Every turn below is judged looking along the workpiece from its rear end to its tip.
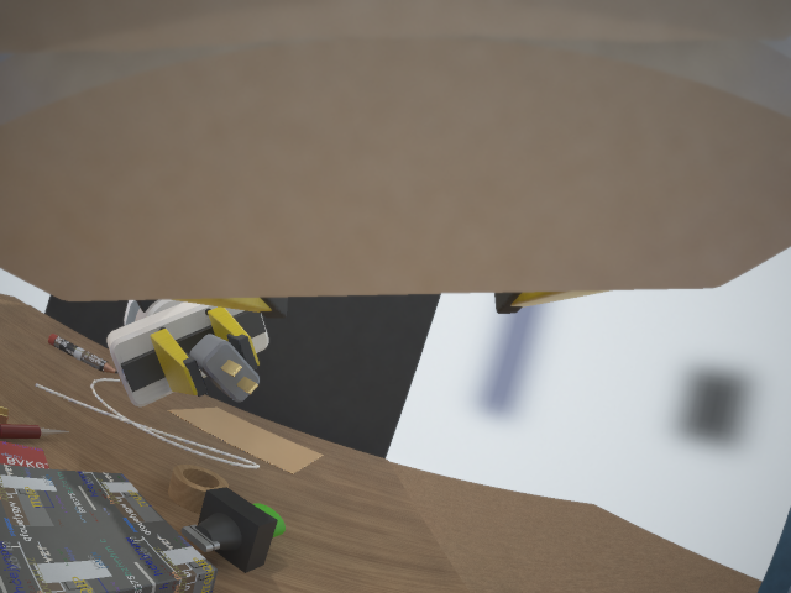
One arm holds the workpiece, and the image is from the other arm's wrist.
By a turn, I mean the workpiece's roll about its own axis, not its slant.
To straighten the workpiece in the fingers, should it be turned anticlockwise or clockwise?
anticlockwise

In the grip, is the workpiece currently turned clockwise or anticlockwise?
clockwise
